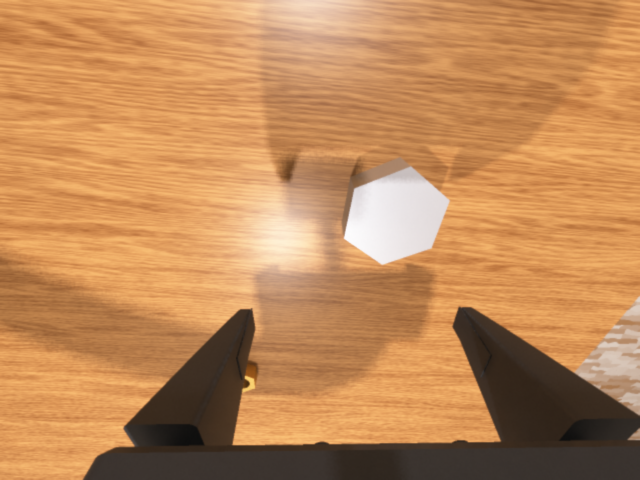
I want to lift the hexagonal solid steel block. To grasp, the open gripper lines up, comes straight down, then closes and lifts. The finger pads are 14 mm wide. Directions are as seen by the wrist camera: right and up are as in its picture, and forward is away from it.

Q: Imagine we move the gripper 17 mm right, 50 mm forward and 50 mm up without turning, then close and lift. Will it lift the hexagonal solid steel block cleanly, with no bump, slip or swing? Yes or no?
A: Yes

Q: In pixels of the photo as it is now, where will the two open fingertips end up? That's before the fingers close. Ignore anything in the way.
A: [298, 221] and [443, 220]

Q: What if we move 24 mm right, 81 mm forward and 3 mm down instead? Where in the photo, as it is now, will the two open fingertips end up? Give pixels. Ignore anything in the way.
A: [310, 292] and [435, 291]

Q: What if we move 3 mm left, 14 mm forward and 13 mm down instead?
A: [254, 335] and [435, 333]

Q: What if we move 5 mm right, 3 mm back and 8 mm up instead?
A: [264, 303] and [469, 302]

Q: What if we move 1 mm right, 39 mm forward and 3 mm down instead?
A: [271, 305] and [426, 304]

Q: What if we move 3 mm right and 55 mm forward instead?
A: [278, 295] and [420, 294]

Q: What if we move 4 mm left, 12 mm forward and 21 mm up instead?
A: [251, 272] and [435, 271]

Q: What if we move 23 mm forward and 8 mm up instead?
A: [263, 291] and [435, 290]

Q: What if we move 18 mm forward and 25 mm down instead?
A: [262, 354] and [439, 352]
